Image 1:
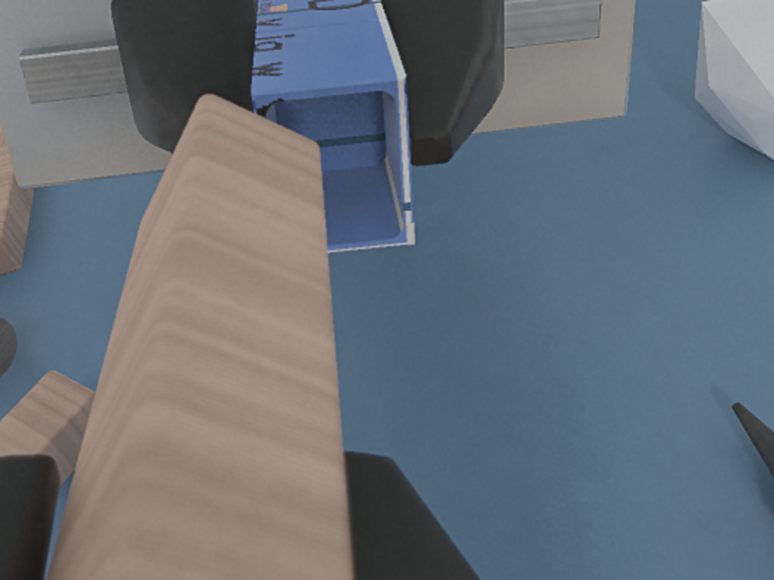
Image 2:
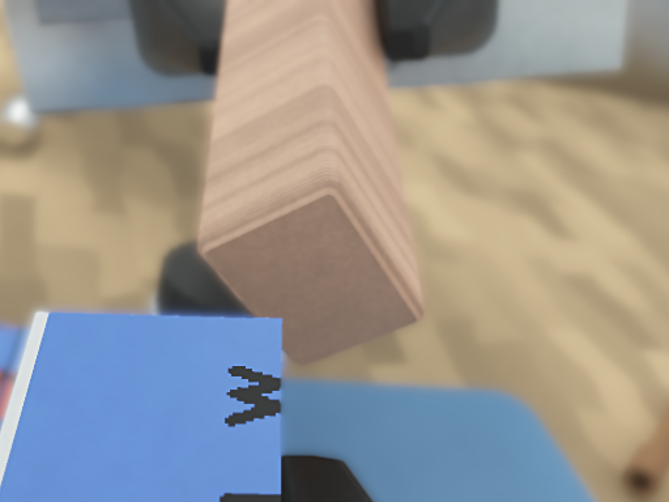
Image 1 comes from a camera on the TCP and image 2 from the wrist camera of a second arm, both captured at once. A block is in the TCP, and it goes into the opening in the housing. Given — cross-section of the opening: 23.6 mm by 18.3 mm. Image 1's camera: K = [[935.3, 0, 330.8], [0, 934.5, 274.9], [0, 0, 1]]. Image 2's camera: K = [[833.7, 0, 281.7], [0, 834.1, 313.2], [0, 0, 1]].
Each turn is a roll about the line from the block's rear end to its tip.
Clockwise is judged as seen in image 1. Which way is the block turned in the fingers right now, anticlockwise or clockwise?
clockwise
